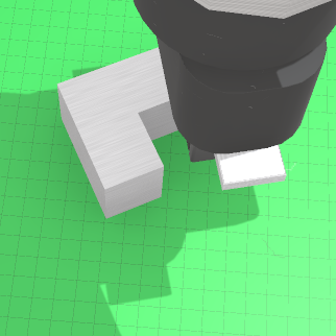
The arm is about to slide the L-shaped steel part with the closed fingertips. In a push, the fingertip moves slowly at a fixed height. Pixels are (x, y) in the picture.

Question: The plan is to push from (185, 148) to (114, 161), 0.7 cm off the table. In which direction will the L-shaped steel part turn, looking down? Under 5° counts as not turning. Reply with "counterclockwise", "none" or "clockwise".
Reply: clockwise
